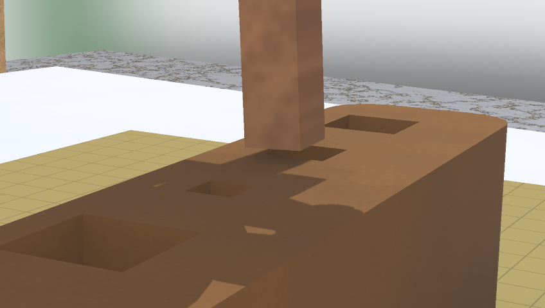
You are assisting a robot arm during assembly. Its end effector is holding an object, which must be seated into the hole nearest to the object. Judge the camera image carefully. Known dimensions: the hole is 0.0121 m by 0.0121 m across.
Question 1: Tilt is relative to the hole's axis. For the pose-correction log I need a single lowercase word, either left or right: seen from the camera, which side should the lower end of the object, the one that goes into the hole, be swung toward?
left

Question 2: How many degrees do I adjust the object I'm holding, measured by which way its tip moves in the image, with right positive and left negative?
-3°

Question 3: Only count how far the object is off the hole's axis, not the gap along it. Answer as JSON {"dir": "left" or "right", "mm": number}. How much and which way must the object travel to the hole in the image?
{"dir": "right", "mm": 4.0}

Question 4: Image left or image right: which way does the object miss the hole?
Image left

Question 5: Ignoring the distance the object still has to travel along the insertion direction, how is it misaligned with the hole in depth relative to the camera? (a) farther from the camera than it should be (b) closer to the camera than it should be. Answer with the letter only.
b

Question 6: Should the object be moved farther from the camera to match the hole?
Yes

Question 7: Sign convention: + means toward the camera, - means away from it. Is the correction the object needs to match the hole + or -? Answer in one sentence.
The correction is -.
